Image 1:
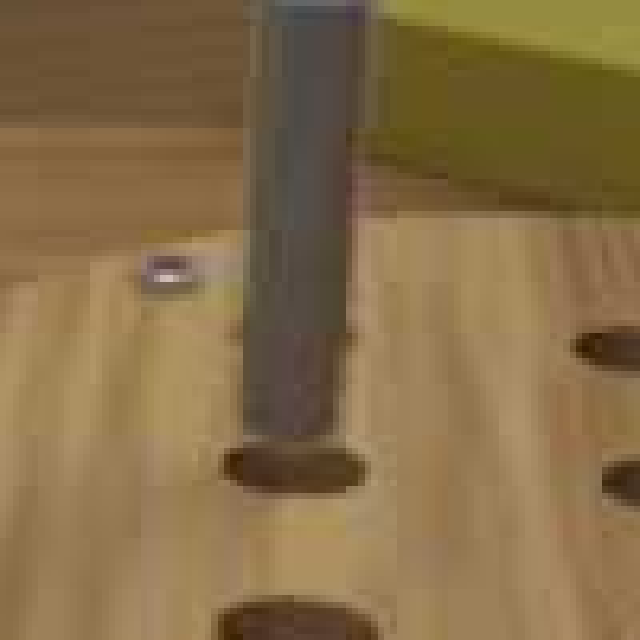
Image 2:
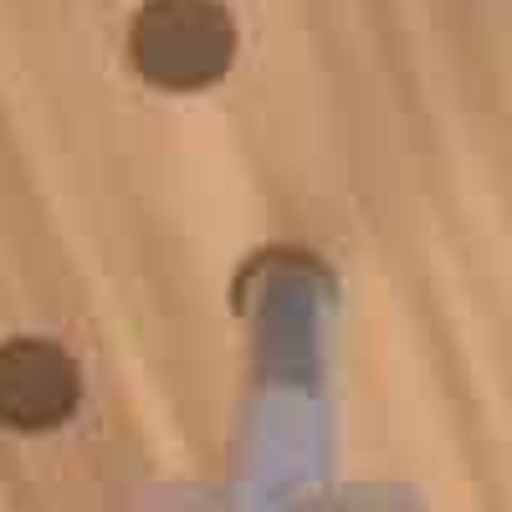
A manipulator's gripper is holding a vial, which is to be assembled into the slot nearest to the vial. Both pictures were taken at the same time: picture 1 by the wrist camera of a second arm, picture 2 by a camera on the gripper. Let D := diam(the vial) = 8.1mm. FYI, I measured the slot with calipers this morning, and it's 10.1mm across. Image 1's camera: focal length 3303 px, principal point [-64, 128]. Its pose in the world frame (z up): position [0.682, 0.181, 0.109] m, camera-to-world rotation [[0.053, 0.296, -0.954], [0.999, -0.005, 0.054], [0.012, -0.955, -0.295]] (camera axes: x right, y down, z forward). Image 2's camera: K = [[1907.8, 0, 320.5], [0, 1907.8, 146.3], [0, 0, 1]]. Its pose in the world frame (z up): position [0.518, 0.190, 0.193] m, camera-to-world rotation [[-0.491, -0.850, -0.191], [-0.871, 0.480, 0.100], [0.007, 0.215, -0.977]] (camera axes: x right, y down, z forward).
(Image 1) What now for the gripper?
It's lined up and straight, so push it straight in.

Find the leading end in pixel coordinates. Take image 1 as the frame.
[287, 437]

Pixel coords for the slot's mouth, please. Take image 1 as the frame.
[294, 467]

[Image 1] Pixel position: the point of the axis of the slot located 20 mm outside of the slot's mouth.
[307, 191]

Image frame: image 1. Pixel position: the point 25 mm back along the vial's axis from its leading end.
[309, 85]

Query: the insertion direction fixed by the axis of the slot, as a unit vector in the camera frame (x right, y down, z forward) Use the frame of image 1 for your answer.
[-0.01, 0.96, 0.30]

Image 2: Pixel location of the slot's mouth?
[281, 293]

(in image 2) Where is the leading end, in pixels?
[288, 300]

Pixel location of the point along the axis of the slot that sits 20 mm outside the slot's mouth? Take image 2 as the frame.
[278, 362]

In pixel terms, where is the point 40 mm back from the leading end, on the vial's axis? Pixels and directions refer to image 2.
[281, 480]

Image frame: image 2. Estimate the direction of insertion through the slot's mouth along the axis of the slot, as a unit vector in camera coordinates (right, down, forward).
[-0.01, -0.22, 0.98]

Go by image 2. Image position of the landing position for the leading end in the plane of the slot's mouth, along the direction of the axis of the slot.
[288, 294]

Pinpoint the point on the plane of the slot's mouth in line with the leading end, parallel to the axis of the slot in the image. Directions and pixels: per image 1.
[286, 465]
